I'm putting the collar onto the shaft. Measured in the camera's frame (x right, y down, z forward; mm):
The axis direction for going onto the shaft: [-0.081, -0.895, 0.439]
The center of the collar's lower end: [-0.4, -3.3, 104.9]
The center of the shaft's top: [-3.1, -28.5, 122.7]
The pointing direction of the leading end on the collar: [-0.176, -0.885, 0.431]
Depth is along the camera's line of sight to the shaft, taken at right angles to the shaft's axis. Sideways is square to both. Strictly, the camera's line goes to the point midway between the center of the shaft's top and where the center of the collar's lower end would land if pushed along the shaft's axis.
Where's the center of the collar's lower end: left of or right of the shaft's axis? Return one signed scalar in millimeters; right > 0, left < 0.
+0.4
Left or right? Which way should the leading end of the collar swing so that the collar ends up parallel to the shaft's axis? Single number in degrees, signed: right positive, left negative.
+5
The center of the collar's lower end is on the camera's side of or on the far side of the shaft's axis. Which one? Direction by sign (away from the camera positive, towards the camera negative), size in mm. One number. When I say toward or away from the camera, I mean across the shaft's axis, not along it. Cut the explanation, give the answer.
-4.8
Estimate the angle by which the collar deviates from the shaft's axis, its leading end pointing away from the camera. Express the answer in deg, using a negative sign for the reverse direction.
0
